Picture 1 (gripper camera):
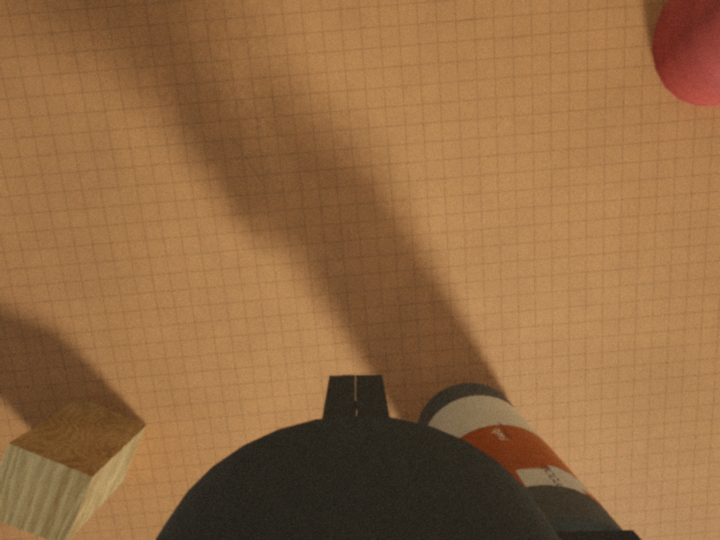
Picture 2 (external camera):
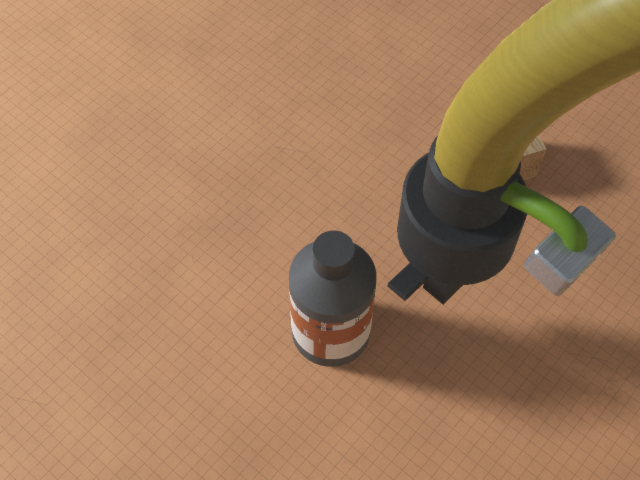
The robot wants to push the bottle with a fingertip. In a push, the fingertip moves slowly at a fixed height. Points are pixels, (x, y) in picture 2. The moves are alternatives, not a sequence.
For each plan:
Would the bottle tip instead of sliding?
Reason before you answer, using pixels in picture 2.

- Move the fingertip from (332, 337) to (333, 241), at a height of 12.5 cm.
Center of mass: (332, 299)
The push is 12.5 cm up, and the edge of the base is 3.1 cm past the center of mass.
Tipping takes table friction over about 0.2, and most tables have more.
Answer: Yes

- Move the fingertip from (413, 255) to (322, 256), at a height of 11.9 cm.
Center of mass: (332, 299)
The push is 11.9 cm up, and the edge of the base is 3.1 cm past the center of mass.
Tipping takes table friction over about 0.3, and most tables have more.
Answer: Yes
